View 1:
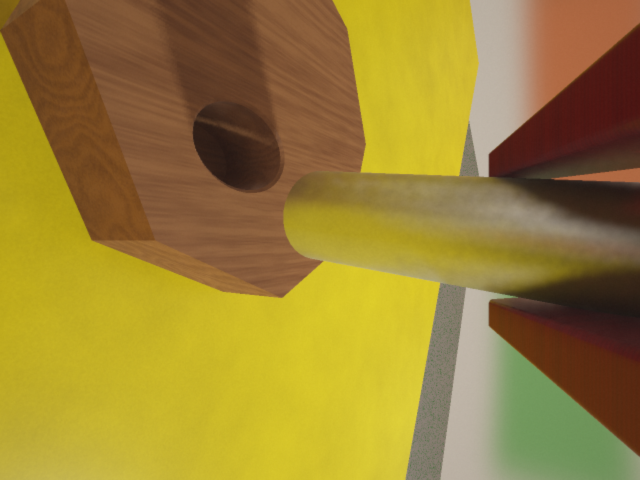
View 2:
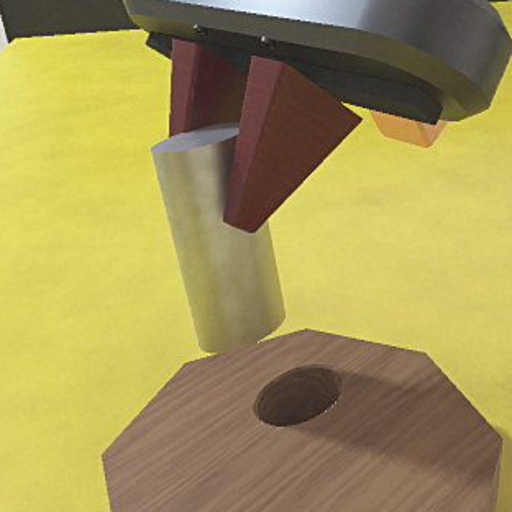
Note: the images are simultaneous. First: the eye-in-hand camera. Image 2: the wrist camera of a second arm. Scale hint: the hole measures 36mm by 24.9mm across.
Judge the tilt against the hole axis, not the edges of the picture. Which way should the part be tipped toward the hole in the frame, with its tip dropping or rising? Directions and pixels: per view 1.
dropping
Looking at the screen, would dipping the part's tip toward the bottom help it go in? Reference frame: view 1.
Yes
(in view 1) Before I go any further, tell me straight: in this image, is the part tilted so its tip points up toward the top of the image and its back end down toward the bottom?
Yes
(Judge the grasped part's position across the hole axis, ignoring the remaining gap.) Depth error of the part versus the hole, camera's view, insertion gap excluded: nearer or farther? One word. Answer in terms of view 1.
farther
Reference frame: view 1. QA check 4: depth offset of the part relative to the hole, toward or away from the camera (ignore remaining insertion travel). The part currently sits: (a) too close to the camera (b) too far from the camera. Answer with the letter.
b
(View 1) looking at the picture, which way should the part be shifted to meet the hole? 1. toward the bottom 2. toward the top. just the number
2
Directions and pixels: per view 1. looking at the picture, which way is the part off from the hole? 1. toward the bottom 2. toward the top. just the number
1
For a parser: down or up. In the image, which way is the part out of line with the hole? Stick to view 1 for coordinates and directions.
down
